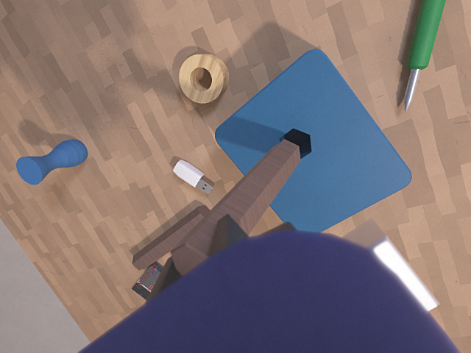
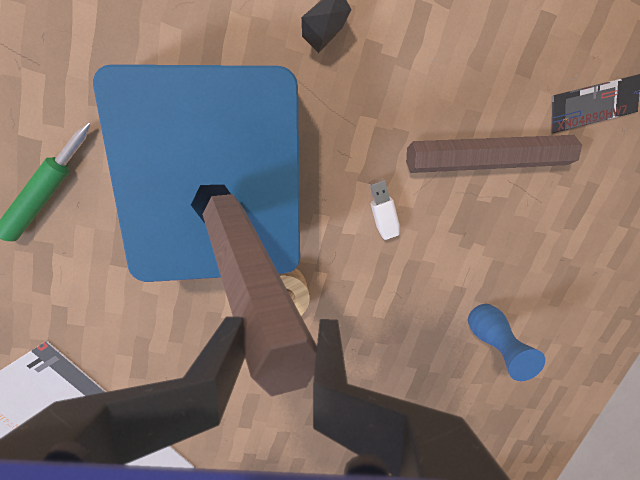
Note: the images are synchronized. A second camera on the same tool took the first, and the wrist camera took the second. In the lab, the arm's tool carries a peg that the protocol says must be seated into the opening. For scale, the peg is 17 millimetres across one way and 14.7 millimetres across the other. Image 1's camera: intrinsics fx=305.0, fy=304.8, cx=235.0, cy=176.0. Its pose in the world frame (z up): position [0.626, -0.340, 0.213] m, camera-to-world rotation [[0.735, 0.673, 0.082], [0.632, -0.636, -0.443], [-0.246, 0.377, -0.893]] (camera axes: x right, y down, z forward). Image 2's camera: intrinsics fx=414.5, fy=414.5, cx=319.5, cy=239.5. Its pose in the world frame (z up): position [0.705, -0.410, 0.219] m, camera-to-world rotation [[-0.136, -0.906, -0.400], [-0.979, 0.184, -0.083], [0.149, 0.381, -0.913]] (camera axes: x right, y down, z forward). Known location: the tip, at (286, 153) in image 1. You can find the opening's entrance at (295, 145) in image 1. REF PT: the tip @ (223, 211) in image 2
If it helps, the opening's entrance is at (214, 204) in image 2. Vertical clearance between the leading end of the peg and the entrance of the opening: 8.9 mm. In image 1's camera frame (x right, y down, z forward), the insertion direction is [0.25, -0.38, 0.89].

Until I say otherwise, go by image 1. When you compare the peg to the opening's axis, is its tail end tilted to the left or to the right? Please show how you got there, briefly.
Tip at (286, 153)
50 mm back along its center line: (250, 196)
If it were straight, that would be at (275, 192)
The difference has a component of 22.7 px to the left
At about 2.45 px/mm, that's 22.7 / 2.45 = 9.3 mm
Its tail end leans asin(9.3 / 50) = 11° that way, so its tip points to the right
Final answer: Left
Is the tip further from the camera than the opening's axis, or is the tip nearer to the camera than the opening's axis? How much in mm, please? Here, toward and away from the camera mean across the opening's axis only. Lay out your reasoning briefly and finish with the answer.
Image 1: tip at (286, 153), opening at (295, 145)
Image 2: tip at (223, 211), opening at (214, 204)
Let g be the gap along the axis, d the offset away from image 1's camera, and s the offset to the right in image 1
s ≈ -3.3 mm
In image 1 it looks 5.5 mm out along the axis: 0.29 g + 0.96 d + 0.03 s = 5.5
In image 2 it looks 1.9 mm out along the axis: 0.31 g - 0.8 d - 0.51 s = 1.9
Solving: g = 8.9 mm, d = 3.2 mm
Final answer: 3.2 mm further
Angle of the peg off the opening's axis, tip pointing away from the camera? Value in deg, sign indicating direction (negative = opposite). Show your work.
Tip at (286, 153)
50 mm back along its center line: (250, 196)
If it were straight, that would be at (275, 192)
The difference has a component of 12.6 px further from the camera
At about 2.17 px/mm, that's 12.6 / 2.17 = 5.8 mm
Its tail end leans asin(5.8 / 50) = 7° that way, so its tip points nearer to the camera
Final answer: -7
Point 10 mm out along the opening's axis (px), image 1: (294, 150)
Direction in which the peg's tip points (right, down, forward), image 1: [0.44, -0.42, 0.79]
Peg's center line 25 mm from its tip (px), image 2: (234, 237)
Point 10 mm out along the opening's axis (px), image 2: (212, 211)
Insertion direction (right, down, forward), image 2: [-0.15, -0.38, 0.91]
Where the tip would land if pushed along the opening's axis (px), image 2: (225, 205)
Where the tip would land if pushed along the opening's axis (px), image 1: (288, 148)
